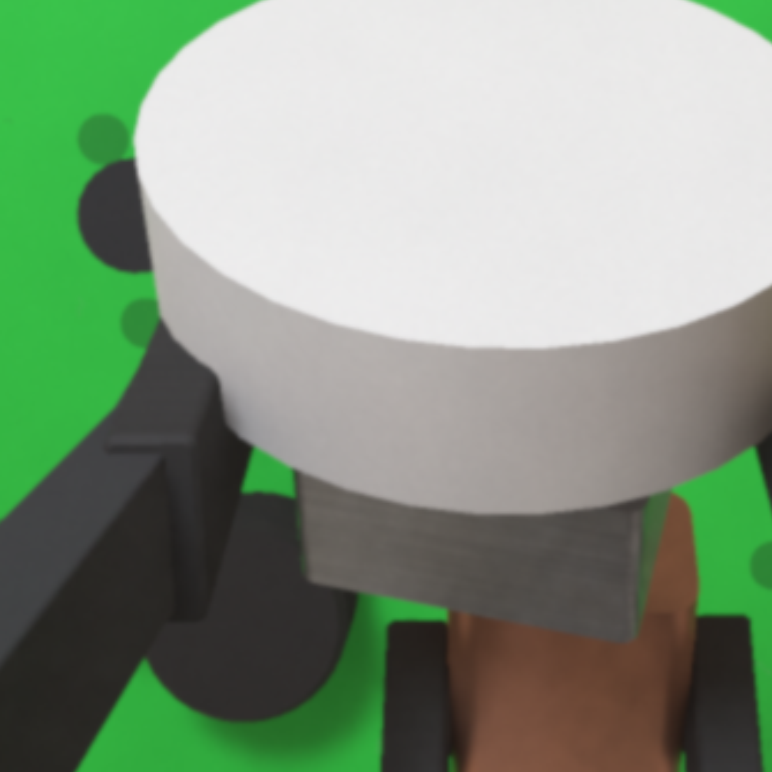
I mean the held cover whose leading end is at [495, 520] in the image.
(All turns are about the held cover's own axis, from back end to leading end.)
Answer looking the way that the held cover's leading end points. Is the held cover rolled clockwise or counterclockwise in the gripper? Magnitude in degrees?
Clockwise, 14.5 degrees

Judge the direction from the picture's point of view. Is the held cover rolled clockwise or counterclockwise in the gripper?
Clockwise
